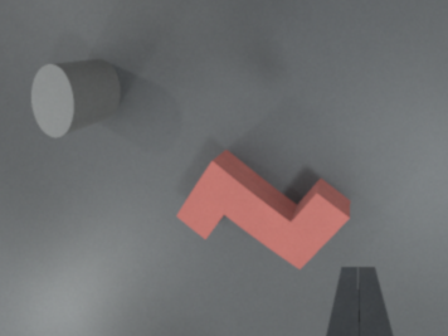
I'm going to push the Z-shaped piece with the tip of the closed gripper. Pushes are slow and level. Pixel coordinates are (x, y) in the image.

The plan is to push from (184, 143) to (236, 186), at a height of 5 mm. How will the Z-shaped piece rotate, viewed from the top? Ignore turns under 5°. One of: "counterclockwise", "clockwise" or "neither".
neither

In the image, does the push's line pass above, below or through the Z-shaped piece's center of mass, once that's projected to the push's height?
Through it

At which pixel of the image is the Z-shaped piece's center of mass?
(261, 209)

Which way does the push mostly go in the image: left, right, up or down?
right
